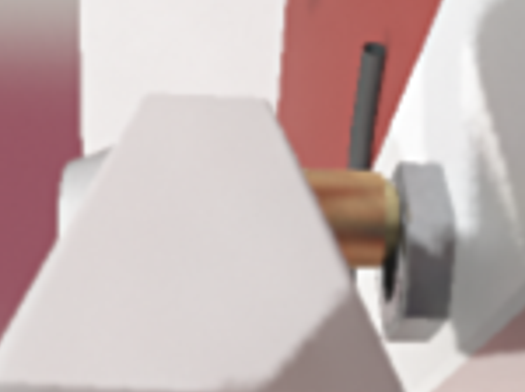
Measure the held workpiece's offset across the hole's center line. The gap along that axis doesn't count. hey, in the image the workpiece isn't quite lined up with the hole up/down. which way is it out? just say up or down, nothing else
up
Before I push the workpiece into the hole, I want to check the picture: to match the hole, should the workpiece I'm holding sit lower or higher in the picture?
lower
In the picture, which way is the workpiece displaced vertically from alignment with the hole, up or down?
Up
